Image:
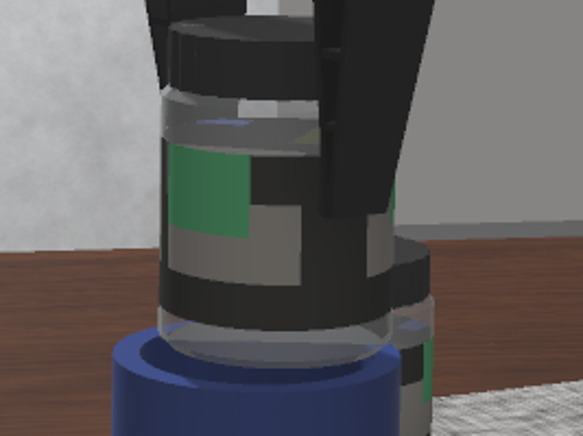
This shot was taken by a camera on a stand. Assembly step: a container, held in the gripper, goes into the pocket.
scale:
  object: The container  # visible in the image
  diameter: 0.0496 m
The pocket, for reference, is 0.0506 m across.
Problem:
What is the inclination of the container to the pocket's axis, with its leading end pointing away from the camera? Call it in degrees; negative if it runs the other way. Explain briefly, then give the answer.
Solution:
If it were straight, the container would be seen about 76° from end-on
It's seen about 76° from end-on
Its top leans 76 - 76 = 0°
=> 0
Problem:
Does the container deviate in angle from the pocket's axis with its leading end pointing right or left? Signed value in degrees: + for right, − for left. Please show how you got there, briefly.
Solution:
Leading end at (275, 340)
50 mm back along its center line: (278, 107)
If it were straight, that would be at (278, 107)
The difference has a component of 0.0 px left
At about 4.74 px/mm, that's 0.0 / 4.74 = 0.0 mm
Its top leans asin(0.0 / 50) = 0° that way
=> 0
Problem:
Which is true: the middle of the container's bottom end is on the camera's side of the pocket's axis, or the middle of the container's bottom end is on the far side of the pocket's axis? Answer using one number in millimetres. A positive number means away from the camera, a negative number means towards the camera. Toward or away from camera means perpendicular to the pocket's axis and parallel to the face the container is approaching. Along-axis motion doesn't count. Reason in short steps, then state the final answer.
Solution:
Leading end at (275, 340), pocket at (256, 352)
Gap along the axis ≈ 4.4 mm
Pushed straight in, it lands at (274, 360)
Its miss has a component of 7.7 px towards the camera
Scale that way ≈ 1.21 px/mm
Offset = 7.7 / 1.21 = 6.4 mm
=> -6.4
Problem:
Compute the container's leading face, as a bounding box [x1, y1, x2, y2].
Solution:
[168, 314, 381, 368]
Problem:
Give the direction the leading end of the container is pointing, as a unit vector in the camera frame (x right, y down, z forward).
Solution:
[-0.01, 1.00, 0.08]
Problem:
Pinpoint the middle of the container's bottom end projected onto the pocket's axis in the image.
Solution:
(256, 332)
